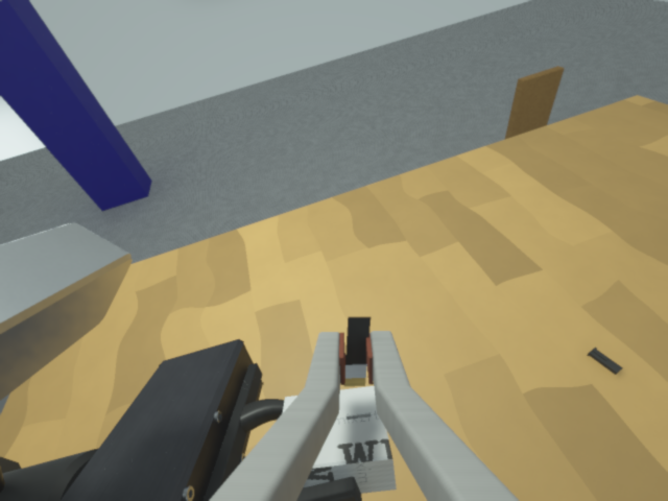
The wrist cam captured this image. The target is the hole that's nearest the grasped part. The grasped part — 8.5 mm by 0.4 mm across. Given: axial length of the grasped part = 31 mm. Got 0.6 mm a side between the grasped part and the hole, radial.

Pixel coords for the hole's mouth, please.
(358, 416)

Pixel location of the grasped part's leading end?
(354, 386)

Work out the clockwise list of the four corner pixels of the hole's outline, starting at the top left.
(346, 415), (370, 412), (370, 416), (346, 419)

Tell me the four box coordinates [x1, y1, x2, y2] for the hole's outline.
[346, 412, 370, 419]

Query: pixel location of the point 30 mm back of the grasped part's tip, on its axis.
(359, 318)

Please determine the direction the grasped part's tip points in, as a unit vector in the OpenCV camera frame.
[-0.03, 0.95, 0.30]

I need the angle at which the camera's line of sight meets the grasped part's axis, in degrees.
49.5 deg

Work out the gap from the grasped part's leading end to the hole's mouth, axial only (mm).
14 mm

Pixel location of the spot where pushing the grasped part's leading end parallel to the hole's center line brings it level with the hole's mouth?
(358, 412)

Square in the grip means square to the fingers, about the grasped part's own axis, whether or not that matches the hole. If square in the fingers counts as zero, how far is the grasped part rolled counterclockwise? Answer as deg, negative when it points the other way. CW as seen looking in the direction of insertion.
8.2

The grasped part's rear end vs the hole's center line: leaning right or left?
Right

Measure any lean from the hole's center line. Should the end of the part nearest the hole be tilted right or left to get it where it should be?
right

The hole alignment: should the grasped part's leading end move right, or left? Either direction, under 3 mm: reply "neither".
neither
